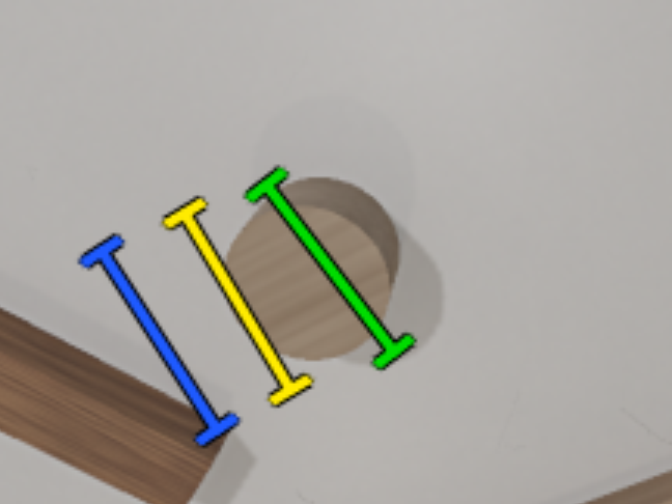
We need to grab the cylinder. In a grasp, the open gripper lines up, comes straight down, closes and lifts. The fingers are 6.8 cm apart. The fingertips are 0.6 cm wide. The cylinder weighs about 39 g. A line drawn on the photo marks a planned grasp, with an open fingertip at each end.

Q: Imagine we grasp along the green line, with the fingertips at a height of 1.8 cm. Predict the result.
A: It's held firmly, and lifts cleanly.
